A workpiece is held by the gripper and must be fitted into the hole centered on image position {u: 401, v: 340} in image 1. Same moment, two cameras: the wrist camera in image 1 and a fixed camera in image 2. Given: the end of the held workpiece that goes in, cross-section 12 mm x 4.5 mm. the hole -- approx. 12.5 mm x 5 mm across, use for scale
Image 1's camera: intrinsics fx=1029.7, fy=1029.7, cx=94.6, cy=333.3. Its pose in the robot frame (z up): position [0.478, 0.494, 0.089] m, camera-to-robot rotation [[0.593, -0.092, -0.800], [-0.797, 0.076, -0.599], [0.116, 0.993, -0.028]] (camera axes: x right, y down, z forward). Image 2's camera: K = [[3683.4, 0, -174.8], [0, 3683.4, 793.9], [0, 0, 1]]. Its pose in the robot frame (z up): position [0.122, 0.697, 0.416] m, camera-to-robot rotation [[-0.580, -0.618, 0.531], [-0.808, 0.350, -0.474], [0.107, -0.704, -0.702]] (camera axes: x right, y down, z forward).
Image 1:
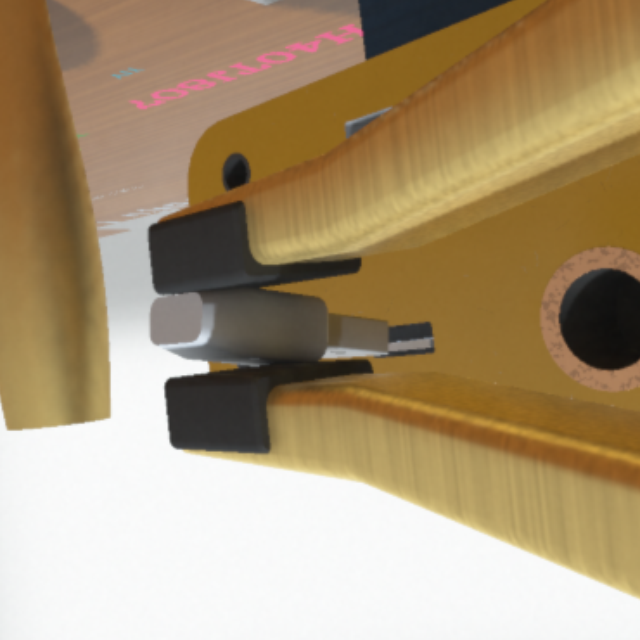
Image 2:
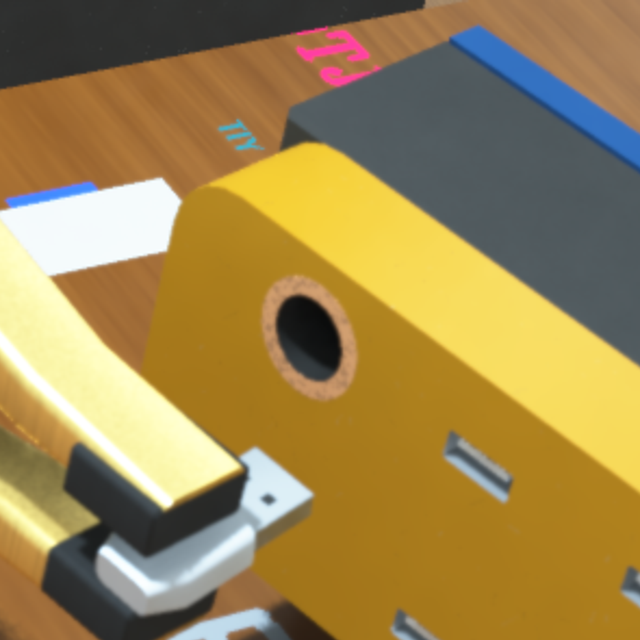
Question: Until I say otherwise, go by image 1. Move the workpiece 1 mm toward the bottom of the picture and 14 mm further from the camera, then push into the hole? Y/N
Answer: No. Tilt the workpiece's tail end 10° toward the bottom of the picture, pivoting on its tip. Then make that move, and guide it straight in.

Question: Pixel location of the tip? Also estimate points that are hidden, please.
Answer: [355, 340]

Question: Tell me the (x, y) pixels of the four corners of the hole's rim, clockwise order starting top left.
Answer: [370, 328], [431, 321], [435, 353], [373, 358]

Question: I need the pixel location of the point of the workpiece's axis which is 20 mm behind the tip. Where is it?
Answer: [242, 327]

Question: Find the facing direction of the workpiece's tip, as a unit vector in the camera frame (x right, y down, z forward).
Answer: [0.84, 0.08, 0.54]

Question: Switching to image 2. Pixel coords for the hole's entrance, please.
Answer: [477, 466]

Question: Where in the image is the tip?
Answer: [283, 480]

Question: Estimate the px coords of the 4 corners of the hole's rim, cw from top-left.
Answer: [450, 429], [513, 477], [505, 504], [442, 455]

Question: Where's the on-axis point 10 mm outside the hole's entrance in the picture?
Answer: [429, 491]

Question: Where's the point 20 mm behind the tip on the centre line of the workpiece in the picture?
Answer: [178, 547]

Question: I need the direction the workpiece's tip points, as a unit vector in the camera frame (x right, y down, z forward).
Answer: [0.78, -0.50, 0.38]

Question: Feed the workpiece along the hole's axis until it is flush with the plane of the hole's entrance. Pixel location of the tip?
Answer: [406, 419]

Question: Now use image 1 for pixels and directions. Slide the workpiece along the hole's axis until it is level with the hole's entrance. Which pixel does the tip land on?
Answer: [474, 325]

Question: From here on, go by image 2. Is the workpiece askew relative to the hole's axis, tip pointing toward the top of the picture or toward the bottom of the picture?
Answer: up
